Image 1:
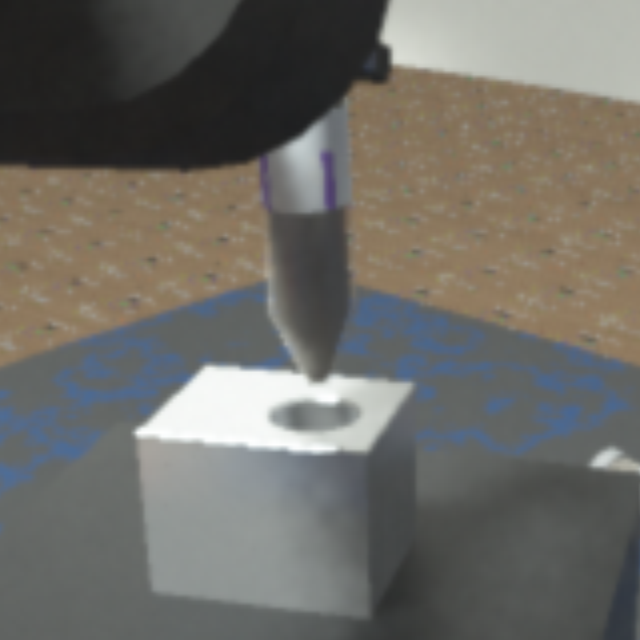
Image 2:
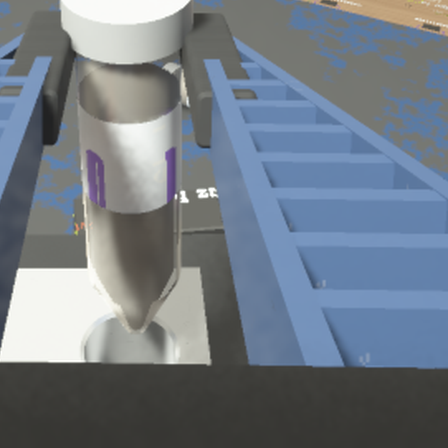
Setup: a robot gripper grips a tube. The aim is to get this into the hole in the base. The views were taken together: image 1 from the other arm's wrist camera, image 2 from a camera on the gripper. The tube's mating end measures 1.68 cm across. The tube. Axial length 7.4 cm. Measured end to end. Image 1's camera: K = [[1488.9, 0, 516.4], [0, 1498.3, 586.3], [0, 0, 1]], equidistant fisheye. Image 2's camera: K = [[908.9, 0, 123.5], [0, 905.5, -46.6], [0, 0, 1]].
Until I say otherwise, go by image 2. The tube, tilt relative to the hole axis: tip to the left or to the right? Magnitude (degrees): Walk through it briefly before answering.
Tip at (136, 324)
50 mm back along its center line: (129, 113)
If it were straight, that would be at (140, 110)
The difference has a component of 10.6 px to the left
At about 6.15 px/mm, that's 10.6 / 6.15 = 1.7 mm
Its top leans asin(1.7 / 50) = 2° that way, so its tip points to the right
Answer: Right, 2°
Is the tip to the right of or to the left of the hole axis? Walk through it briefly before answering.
Tip at (136, 324), hole at (129, 349)
Gap along the axis ≈ 6.4 mm
Pushed straight in, it lands at (135, 348)
Its miss has a component of 5.8 px to the right
Scale that way ≈ 5.23 px/mm
Offset = 5.8 / 5.23 = 1.1 mm
Answer: Right
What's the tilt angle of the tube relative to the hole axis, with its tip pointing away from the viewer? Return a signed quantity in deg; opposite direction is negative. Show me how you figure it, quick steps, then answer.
Tip at (136, 324)
50 mm back along its center line: (129, 113)
If it were straight, that would be at (140, 110)
The difference has a component of 3.0 px toward the viewer
At about 3.75 px/mm, that's 3.0 / 3.75 = 0.8 mm
Its top leans asin(0.8 / 50) = 1° that way, so its tip points away from the viewer
Answer: 1
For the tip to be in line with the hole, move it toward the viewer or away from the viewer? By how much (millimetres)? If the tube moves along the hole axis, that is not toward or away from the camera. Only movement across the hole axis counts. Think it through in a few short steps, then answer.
Image 2: tip at (136, 324), hole at (129, 349)
Image 1: tip at (318, 383), hole at (313, 413)
Let g be the gap along the axis, d the offset away from image 2's camera, and s the offset to the right in image 2
s ≈ 1.1 mm
In image 2 it looks 4.2 mm out along the axis: 0.63 g + 0.77 d = 4.2
In image 1 it looks 5.9 mm out along the axis: 0.93 g + 0.35 d - 0.14 s = 5.9
Solving: g = 6.4 mm, d = 0.2 mm
Answer: Toward, 0.2 mm
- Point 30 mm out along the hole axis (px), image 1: (309, 265)
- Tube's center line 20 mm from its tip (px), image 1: (311, 284)
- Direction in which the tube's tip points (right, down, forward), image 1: [0.01, 0.87, 0.49]
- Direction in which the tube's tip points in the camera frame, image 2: [0.03, 0.88, 0.47]
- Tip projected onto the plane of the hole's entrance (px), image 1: (319, 413)
